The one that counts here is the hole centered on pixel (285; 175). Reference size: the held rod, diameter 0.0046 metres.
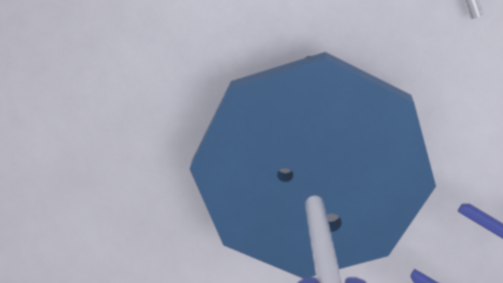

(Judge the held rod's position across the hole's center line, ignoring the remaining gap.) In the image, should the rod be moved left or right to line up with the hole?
Left
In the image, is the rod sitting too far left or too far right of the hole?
Right
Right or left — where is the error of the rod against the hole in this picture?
Right
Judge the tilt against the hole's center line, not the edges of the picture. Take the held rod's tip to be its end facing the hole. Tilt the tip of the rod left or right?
Right
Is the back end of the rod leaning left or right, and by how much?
Right, 3.2°
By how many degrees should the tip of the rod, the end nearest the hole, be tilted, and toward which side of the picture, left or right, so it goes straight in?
3.2° to the right
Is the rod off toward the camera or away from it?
toward
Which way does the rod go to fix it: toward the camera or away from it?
Away from the camera, 25.5 mm.
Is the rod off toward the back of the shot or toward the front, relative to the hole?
Toward the front
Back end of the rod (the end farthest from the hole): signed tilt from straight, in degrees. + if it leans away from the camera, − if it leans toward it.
-5.6°
